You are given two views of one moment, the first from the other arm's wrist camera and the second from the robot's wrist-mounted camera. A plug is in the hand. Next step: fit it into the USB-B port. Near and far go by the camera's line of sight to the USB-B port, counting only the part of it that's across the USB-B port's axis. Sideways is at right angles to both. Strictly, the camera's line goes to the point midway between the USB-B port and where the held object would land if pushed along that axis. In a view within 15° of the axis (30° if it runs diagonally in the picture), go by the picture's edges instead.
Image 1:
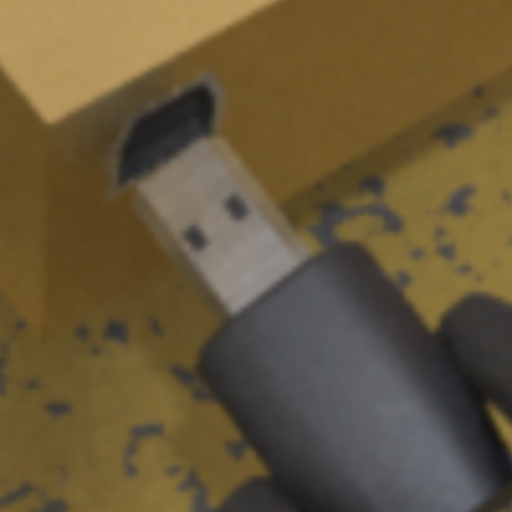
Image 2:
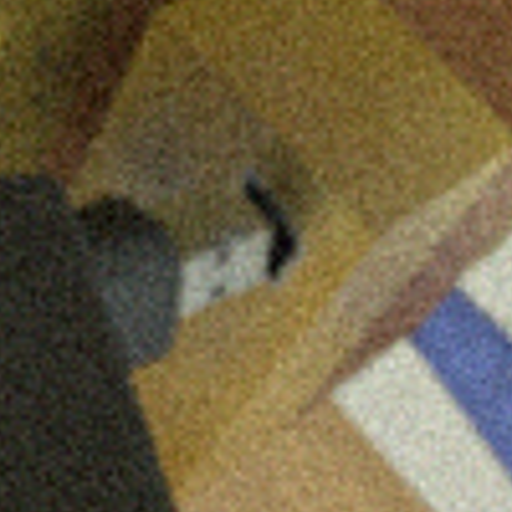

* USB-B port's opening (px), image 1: (167, 131)
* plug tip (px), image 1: (177, 172)
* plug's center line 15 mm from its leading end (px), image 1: (304, 340)
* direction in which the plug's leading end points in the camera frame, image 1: [-0.55, -0.71, 0.44]
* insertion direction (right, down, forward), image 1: [-0.55, -0.64, 0.54]
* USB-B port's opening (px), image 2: (260, 233)
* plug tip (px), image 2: (241, 234)
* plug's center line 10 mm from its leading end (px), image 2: (156, 268)
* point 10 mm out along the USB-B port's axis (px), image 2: (187, 277)
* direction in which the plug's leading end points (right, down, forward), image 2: [0.82, -0.28, 0.50]
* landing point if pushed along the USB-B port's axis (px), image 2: (262, 221)
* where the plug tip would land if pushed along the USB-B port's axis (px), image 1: (152, 142)
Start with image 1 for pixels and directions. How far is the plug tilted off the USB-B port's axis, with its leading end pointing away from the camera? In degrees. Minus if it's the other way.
-6
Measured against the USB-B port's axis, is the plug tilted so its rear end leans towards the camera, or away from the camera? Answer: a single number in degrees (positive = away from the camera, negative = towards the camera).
+6
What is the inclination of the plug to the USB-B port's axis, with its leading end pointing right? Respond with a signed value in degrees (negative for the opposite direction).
+3
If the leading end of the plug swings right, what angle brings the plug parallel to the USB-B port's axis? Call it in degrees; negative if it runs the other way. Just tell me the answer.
-3
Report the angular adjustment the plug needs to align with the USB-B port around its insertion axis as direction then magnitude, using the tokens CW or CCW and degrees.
CW 23
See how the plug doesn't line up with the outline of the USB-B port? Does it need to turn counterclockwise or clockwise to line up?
clockwise
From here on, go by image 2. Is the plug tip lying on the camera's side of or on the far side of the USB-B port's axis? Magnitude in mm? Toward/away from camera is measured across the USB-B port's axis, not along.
1.1 mm to the camera's side
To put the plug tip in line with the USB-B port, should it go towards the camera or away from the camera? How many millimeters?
1.1 mm away
